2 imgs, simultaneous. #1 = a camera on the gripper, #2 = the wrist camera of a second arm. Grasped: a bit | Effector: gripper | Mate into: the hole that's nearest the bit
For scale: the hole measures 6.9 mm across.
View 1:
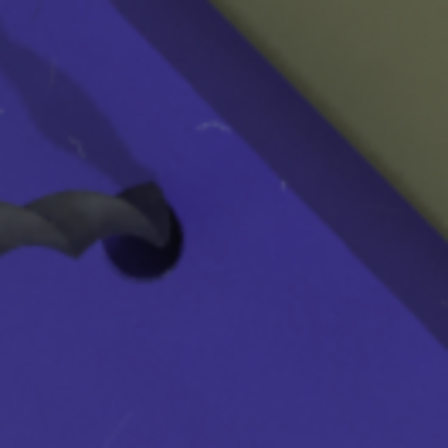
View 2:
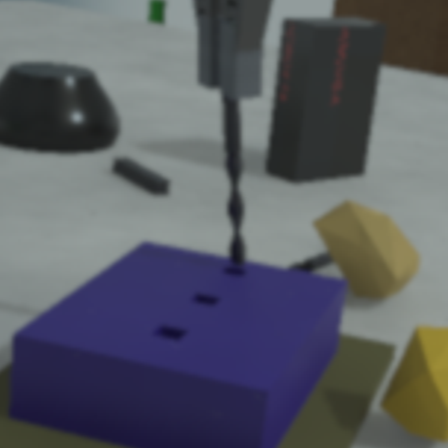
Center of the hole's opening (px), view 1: [139, 236]
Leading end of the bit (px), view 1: [156, 214]
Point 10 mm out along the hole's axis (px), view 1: [92, 250]
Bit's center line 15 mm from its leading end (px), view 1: [57, 226]
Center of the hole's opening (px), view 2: [234, 271]
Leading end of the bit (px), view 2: [237, 263]
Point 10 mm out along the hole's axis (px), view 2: [238, 238]
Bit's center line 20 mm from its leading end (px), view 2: [235, 198]
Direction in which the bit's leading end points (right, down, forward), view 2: [0.06, 0.92, 0.38]
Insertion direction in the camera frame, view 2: [-0.09, 0.93, 0.35]
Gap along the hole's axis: 1 mm
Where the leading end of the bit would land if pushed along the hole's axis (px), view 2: [237, 268]
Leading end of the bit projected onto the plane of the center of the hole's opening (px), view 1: [162, 212]

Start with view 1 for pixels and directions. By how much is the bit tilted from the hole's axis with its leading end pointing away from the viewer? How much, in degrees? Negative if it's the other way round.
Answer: -8

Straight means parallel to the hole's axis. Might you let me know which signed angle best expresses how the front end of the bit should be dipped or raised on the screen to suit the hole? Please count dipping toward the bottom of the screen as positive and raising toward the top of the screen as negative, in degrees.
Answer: -4°

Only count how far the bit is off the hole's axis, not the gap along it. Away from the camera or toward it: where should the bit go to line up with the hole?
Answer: Away from it

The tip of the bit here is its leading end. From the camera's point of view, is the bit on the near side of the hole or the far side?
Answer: The near side.
